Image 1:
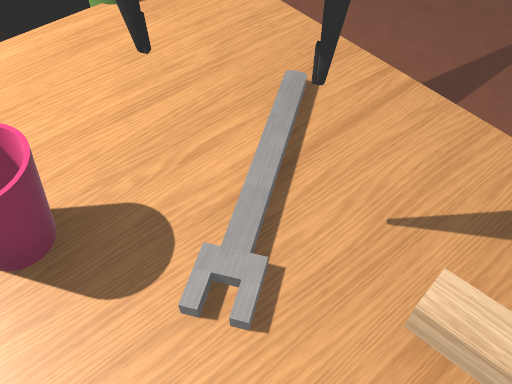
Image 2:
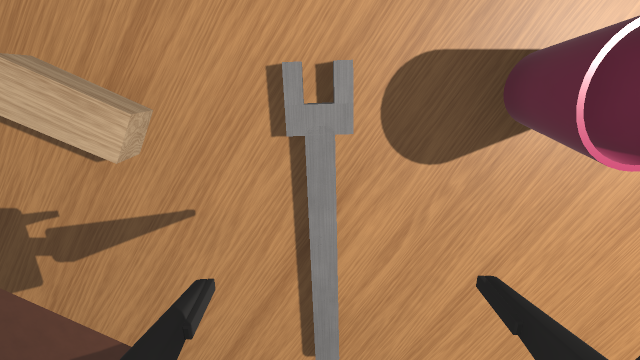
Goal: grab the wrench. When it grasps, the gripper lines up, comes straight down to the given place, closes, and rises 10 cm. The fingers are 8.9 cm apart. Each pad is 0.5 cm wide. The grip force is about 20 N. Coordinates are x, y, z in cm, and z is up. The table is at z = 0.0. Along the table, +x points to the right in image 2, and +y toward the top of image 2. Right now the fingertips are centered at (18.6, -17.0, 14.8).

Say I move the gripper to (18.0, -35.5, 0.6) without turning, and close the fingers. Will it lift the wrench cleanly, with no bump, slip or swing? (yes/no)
no

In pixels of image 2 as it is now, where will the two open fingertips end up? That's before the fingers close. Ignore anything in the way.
(274, 358) and (368, 357)

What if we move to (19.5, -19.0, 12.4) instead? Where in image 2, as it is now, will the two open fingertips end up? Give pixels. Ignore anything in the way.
(258, 288) and (463, 285)

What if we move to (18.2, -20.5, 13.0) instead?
(225, 327) and (434, 324)

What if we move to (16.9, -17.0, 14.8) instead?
(164, 283) and (425, 280)

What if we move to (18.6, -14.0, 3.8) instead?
(262, 137) and (400, 136)

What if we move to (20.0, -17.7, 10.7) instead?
(273, 241) and (462, 239)

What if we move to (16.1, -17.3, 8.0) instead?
(207, 211) and (370, 209)
